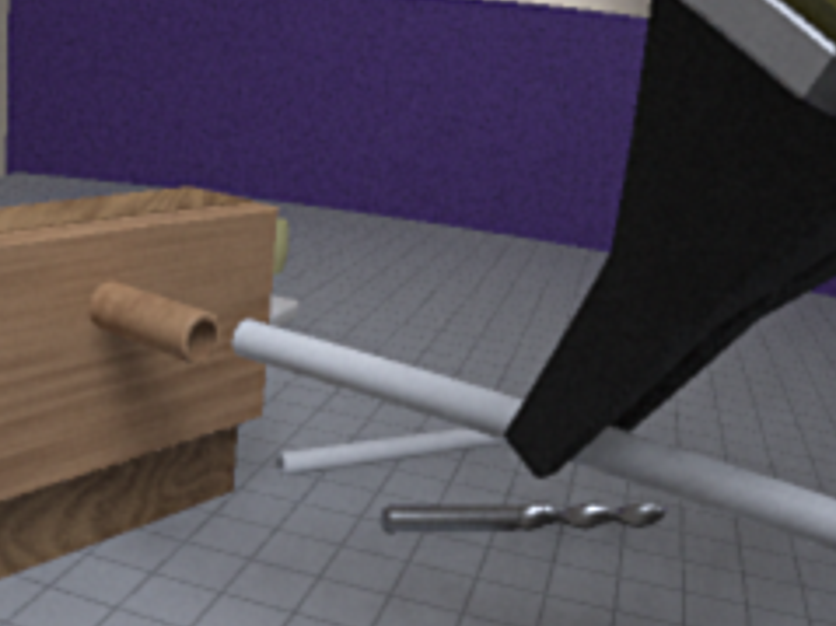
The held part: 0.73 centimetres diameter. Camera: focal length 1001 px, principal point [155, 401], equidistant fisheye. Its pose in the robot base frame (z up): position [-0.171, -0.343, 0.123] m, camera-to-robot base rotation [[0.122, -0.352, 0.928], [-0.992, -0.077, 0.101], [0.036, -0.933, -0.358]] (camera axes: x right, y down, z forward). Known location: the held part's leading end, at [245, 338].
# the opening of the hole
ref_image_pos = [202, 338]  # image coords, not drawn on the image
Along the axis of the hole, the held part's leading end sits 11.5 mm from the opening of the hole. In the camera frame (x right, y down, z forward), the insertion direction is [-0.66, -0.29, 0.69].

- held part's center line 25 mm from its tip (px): [352, 370]
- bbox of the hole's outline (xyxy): [187, 319, 217, 358]
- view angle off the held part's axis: 54 degrees
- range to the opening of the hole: 20.3 cm
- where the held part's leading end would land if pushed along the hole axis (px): [204, 324]
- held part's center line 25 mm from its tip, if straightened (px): [345, 373]

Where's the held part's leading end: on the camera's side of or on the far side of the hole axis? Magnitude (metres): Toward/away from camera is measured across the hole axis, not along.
0.0011 m to the camera's side

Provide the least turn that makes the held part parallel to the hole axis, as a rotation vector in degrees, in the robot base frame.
[0, 0, -5]

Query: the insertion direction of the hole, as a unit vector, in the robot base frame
[0.66, 0.75, 0.00]

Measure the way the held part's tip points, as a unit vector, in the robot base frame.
[0.60, 0.80, 0.00]

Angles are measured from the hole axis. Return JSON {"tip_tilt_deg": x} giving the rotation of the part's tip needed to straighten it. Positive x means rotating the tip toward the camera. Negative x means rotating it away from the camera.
{"tip_tilt_deg": -4}

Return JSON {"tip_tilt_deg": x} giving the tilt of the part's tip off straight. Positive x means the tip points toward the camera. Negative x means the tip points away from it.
{"tip_tilt_deg": 4}

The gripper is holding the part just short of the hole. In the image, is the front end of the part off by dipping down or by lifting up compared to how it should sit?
down

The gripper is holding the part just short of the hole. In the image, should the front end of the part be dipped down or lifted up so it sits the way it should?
up
